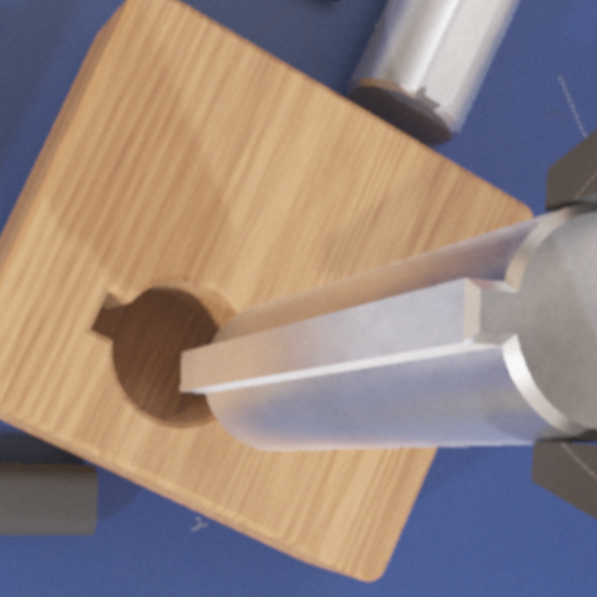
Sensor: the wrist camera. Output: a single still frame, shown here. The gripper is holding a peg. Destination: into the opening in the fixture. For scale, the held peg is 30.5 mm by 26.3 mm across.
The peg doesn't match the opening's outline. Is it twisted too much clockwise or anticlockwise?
anticlockwise
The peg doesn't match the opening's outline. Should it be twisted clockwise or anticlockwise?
clockwise
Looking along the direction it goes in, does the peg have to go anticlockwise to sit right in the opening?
No
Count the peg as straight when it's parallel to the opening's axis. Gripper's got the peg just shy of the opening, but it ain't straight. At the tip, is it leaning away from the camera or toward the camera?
Toward
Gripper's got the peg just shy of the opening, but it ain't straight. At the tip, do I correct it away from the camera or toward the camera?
Away
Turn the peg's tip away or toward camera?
away
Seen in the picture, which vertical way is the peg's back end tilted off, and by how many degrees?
Up, 3°
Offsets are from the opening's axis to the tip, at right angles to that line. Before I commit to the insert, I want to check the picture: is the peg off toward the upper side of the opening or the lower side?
It's off toward the lower side in the picture.
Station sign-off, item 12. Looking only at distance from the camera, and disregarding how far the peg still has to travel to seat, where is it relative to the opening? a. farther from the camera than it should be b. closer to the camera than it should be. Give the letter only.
a
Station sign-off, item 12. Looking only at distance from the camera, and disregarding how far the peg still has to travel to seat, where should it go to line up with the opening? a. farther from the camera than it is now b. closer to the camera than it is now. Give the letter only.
b
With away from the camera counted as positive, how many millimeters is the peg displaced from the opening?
9.8 mm
